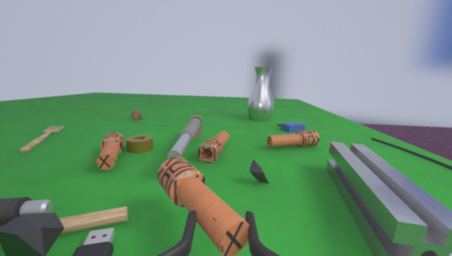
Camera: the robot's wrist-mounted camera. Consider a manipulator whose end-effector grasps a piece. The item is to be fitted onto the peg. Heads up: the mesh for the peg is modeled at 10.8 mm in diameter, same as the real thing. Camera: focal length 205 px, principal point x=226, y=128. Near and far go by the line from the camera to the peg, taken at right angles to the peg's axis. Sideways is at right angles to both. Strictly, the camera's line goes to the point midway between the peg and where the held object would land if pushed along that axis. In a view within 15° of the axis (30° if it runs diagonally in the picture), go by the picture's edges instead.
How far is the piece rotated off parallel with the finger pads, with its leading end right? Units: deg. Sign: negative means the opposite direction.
-34

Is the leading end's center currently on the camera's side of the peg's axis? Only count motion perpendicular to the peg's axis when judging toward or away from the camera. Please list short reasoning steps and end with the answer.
Leading end at x=173, y=172, peg at x=174, y=156
Gap along the axis ≈ 35.2 mm
Pushed straight on, it lands at x=183, y=153
Its miss has a component of 6.9 px towards the camera
Scale that way ≈ 1.12 px/mm
Offset = 6.9 / 1.12 = 6.2 mm
Final answer: yes

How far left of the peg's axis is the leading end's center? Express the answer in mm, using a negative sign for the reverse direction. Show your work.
Leading end at x=173, y=172, peg at x=174, y=156
Gap along the axis ≈ 35.2 mm
Pushed straight on, it lands at x=183, y=153
Its miss has a component of 7.2 px right
Scale that way ≈ 1.21 px/mm
Offset = 7.2 / 1.21 = 6.0 mm
Final answer: -6.0

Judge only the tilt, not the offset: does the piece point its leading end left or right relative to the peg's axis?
left

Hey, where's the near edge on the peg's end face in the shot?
x=177, y=151

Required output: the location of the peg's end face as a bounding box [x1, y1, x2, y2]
[167, 150, 180, 162]

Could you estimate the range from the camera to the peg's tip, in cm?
17.9 cm

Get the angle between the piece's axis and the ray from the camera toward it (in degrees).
32 degrees

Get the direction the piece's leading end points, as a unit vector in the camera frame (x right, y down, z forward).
[-0.57, -0.21, 0.80]
